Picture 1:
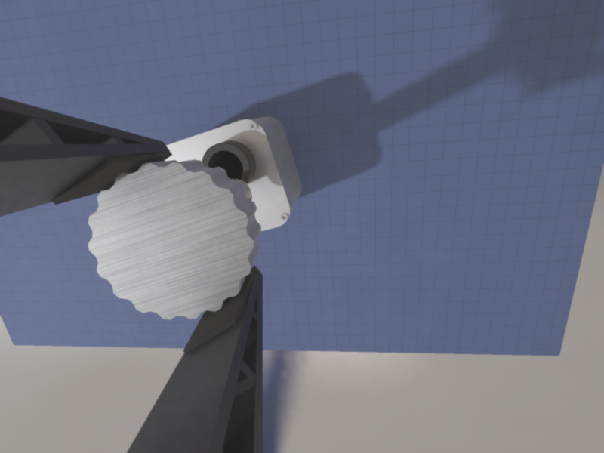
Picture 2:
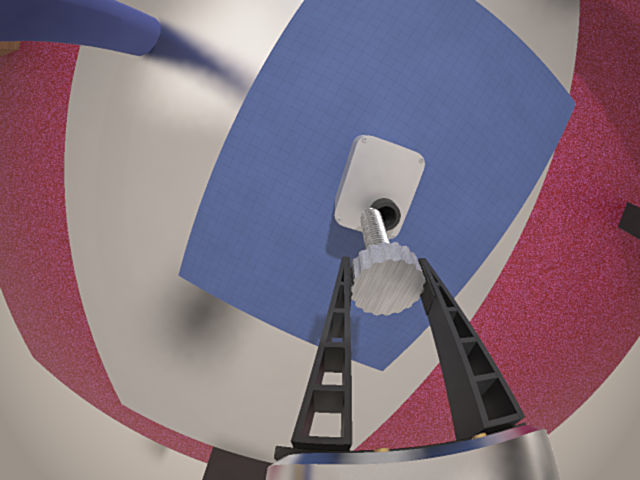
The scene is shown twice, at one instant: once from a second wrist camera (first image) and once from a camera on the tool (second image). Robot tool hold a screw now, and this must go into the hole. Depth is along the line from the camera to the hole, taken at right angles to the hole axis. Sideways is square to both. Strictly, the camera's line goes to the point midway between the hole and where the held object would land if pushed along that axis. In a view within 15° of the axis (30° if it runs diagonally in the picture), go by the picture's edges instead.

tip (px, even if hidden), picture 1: [235, 195]
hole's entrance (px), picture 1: [225, 168]
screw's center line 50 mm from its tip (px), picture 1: [213, 212]
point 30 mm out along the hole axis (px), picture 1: [205, 179]
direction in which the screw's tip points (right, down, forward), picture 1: [0.00, -0.24, 0.97]
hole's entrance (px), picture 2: [385, 216]
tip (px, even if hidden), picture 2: [370, 217]
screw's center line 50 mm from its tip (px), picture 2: [378, 247]
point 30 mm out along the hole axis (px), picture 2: [391, 227]
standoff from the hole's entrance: 8.0 mm
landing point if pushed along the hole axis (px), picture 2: [369, 214]
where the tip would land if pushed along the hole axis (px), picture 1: [239, 192]
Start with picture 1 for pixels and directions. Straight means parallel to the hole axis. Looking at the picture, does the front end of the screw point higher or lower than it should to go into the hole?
lower
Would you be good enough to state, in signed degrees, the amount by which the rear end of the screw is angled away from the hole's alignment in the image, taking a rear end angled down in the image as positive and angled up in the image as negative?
-6°
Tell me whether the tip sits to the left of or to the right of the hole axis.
right
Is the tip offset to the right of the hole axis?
yes
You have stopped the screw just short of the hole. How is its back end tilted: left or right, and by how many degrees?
Right, 7°
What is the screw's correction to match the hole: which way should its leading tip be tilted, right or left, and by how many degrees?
Right, 7 degrees
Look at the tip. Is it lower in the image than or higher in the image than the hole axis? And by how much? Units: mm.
lower, 14.0 mm
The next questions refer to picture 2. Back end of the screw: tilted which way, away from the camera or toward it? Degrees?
Away from the camera, 9°
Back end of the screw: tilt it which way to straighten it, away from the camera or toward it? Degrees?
Toward the camera, 9°
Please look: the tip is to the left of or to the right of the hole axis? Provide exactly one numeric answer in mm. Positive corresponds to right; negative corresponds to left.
-13.6
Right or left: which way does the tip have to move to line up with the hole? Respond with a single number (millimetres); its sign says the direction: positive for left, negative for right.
-13.6
